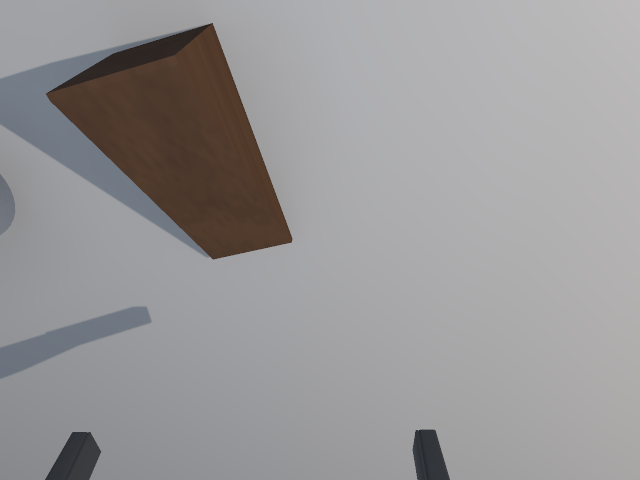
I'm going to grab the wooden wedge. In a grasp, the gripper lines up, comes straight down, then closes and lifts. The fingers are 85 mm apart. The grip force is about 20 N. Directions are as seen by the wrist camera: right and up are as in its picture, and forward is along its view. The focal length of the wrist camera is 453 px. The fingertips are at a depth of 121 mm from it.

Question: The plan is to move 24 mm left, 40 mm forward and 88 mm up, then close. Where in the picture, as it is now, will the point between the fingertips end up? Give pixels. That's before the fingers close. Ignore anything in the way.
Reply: [203, 141]

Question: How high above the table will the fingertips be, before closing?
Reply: 7 mm

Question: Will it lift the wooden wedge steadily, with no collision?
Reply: Yes

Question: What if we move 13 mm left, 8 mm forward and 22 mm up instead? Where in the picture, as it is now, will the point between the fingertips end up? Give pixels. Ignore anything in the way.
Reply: [211, 352]

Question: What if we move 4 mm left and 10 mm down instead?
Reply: [238, 476]
